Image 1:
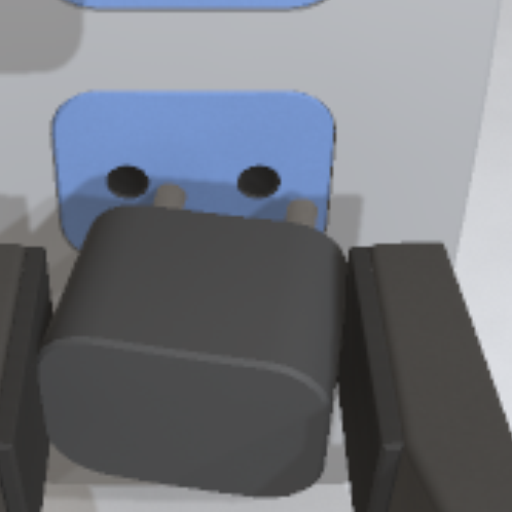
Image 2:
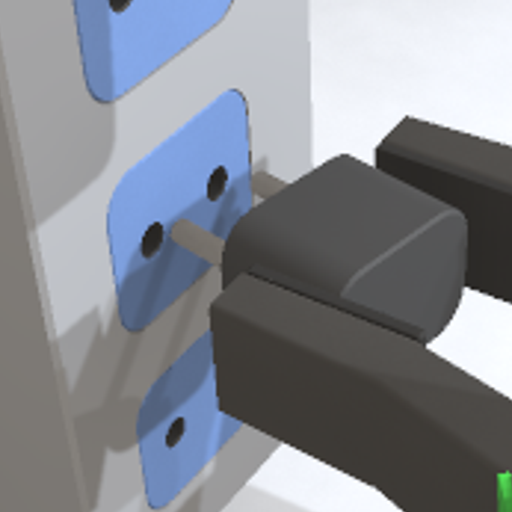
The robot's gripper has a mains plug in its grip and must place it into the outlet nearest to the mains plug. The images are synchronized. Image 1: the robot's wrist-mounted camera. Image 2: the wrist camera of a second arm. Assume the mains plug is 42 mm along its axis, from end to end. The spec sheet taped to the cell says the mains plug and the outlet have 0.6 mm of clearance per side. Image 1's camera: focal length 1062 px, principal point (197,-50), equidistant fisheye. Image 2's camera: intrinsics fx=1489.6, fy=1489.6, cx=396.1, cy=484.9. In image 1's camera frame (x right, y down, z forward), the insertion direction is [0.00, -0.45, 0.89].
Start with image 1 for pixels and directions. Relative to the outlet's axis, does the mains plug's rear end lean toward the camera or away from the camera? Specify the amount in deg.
Toward, 1°
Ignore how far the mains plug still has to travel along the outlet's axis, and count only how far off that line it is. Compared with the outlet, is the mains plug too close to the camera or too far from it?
Too far
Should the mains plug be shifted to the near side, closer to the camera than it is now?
Yes
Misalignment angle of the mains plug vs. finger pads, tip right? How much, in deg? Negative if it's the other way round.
11
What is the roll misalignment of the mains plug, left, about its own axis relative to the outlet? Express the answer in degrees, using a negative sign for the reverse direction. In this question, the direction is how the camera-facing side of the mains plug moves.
0
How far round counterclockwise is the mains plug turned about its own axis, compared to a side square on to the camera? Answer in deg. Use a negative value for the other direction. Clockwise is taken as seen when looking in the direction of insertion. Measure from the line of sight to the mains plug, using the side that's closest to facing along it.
9
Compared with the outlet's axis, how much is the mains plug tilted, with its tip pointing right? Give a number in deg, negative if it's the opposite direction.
11
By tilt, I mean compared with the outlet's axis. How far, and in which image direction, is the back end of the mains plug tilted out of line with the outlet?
11° to the left
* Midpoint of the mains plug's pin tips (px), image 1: (237,200)
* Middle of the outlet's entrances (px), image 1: (193,182)
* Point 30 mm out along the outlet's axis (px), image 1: (192,334)
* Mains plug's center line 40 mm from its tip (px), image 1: (183,413)
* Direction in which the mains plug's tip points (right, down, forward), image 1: [0.18, -0.44, 0.88]
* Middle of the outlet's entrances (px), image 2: (185,211)
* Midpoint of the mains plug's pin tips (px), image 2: (217,204)
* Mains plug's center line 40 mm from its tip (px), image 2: (392,301)
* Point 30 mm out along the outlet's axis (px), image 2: (335,268)
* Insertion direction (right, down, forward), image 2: [-0.87, -0.37, 0.33]
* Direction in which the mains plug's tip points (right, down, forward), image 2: [-0.76, -0.48, 0.44]
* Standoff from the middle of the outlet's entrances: 2.2 mm
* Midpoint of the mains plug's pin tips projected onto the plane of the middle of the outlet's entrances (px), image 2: (207,200)
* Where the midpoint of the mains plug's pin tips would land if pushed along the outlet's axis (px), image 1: (236,190)
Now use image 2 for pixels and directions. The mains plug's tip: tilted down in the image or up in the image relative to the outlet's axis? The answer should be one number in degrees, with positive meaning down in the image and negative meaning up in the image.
-7
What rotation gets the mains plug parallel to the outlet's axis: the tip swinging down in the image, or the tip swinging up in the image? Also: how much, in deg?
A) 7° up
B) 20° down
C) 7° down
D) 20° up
C
